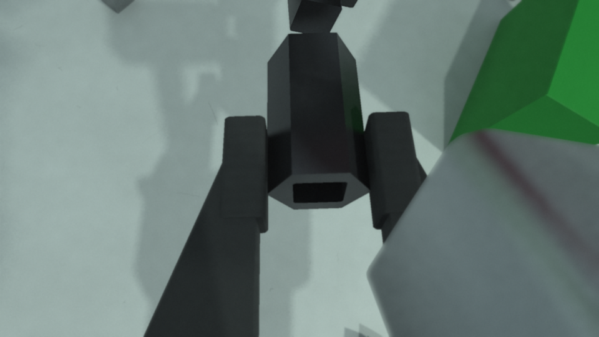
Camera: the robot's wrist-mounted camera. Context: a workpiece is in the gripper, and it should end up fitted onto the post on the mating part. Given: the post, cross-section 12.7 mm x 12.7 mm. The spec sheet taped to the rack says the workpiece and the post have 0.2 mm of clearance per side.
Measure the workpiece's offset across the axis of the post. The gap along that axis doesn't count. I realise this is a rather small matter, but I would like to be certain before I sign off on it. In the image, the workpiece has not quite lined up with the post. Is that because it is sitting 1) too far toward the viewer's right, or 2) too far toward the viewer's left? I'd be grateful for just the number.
2

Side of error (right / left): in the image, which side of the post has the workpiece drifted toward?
Left

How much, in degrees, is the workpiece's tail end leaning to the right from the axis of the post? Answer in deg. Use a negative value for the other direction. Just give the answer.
-2

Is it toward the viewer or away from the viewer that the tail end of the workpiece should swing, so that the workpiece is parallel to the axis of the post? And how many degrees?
Away, 2°

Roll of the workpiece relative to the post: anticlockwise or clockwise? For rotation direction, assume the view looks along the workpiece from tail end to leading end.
Anticlockwise

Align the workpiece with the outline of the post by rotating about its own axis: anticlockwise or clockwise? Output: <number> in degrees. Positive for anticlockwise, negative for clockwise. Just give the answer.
-19

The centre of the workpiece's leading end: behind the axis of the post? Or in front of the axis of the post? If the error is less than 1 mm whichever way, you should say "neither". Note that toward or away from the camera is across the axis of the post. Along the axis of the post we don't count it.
Behind
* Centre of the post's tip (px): (315, 19)
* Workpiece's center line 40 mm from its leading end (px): (318, 184)
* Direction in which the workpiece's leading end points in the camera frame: [-0.03, -0.90, 0.44]
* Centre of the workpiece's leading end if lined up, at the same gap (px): (319, 51)
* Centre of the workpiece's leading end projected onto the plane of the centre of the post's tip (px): (308, 28)
